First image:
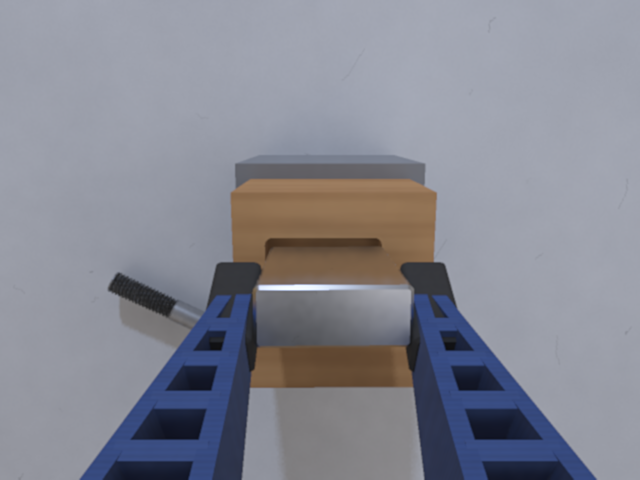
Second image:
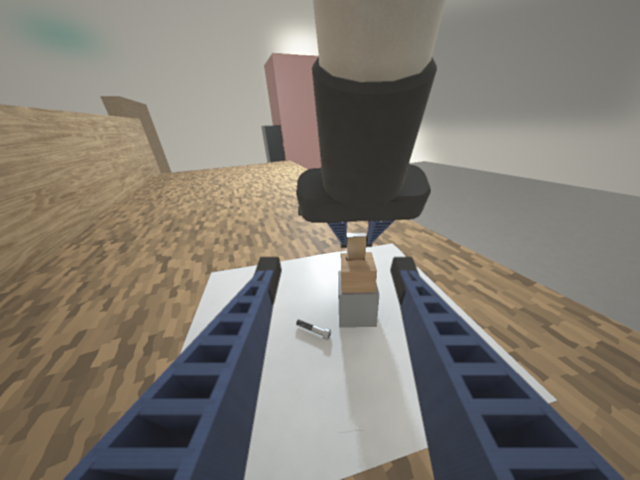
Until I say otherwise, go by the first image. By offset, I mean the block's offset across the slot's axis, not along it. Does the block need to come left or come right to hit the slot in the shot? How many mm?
Left, 1 mm
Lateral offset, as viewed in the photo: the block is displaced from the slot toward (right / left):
Right
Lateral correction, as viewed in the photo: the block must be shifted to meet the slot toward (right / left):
Left
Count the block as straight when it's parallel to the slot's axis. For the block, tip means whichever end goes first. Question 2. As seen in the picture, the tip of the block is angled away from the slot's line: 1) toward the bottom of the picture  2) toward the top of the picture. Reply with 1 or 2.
1
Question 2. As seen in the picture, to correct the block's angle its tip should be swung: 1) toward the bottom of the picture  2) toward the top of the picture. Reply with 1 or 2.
2
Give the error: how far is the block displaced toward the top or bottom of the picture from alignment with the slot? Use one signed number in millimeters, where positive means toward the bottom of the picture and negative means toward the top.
+1 mm
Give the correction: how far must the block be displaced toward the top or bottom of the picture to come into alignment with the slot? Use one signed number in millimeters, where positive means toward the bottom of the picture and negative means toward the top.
-1 mm
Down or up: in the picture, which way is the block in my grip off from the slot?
down
